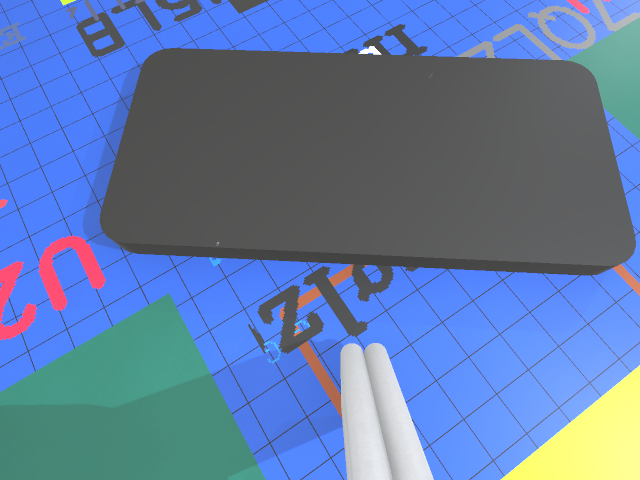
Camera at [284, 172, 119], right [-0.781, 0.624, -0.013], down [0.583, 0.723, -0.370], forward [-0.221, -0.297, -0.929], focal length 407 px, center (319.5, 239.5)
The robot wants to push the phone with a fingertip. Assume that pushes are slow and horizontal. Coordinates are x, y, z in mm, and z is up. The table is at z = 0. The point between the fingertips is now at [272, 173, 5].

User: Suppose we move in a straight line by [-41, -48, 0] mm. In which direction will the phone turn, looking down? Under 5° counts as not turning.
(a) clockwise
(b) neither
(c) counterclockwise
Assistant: b

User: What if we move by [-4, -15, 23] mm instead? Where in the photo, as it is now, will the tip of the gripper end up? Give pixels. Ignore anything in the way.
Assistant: [341, 303]

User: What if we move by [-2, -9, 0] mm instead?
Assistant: [347, 345]
